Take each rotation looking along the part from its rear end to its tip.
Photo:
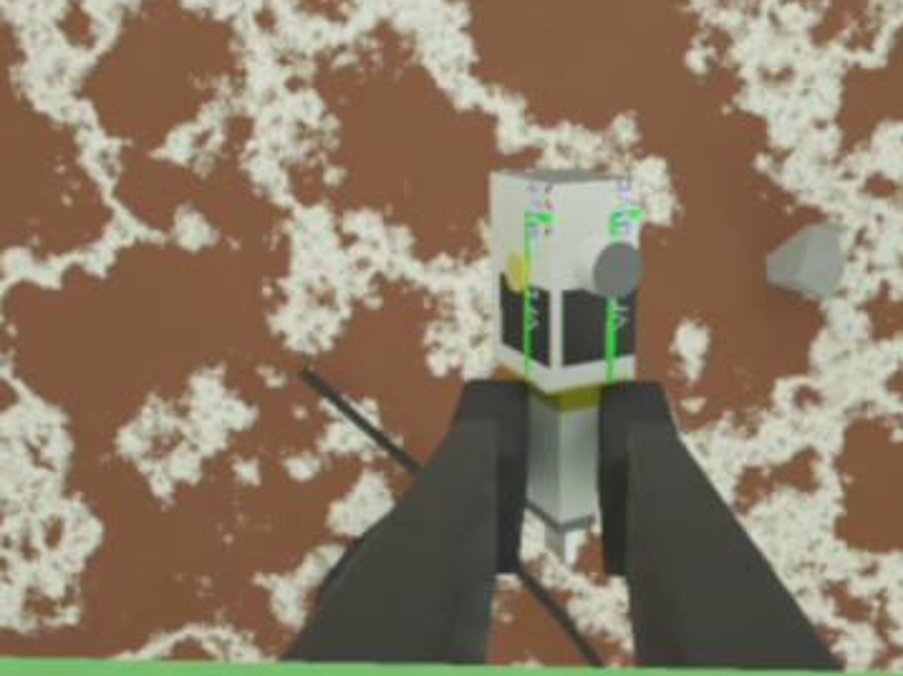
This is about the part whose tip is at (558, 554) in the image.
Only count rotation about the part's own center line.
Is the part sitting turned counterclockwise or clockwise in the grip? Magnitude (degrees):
counterclockwise, 31.6 degrees
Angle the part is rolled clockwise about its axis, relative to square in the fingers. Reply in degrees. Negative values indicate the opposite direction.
-31.6
